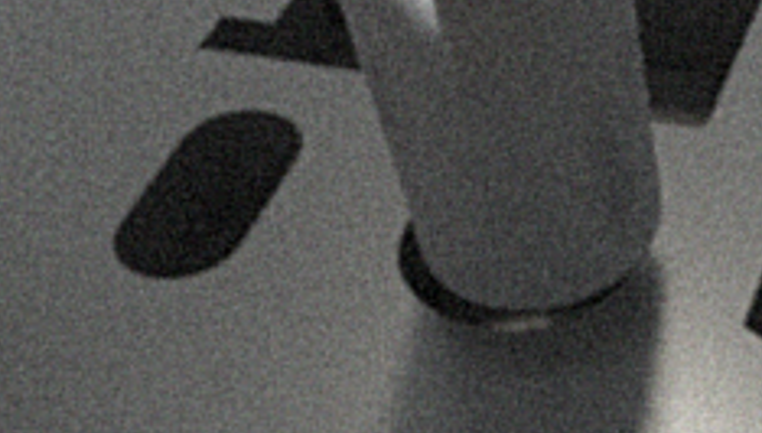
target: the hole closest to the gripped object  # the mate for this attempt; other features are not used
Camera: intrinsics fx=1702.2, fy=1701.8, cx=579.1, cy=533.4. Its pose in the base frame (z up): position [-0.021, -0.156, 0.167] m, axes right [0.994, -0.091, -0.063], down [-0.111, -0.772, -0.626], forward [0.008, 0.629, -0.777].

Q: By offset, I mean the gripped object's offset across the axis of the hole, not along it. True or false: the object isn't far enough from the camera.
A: True
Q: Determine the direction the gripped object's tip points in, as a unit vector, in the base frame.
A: [0.09, 0.09, -0.99]
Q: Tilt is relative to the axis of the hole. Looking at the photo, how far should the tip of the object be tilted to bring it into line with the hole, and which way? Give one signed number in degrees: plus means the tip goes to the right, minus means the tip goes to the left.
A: -5°
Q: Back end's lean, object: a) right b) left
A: b
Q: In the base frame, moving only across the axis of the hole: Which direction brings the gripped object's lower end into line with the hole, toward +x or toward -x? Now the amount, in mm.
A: 3 mm -x
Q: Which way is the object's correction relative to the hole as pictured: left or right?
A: Left
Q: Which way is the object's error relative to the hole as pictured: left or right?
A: Right
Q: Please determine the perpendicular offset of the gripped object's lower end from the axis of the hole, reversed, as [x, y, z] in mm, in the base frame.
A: [-2.5, 2.3, 0.0]
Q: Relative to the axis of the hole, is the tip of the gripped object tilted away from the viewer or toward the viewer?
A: Away
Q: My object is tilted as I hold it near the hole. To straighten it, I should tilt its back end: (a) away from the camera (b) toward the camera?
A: a
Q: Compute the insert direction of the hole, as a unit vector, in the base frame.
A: [0.00, 0.00, -1.00]
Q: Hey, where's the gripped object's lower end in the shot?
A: (539, 214)
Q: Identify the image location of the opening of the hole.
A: (517, 244)
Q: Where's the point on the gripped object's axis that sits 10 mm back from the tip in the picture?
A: (522, 141)
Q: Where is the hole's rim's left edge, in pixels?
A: (396, 257)
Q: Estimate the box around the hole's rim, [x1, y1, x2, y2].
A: [396, 166, 638, 329]
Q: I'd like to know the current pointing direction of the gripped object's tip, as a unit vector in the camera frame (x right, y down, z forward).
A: [0.15, 0.54, 0.83]
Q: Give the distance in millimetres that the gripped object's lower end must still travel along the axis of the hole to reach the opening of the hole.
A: 6 mm
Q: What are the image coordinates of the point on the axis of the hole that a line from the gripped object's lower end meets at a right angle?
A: (512, 202)
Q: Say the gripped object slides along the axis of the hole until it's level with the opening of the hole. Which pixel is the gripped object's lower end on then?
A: (544, 256)
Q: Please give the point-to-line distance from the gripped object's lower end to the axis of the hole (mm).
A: 3
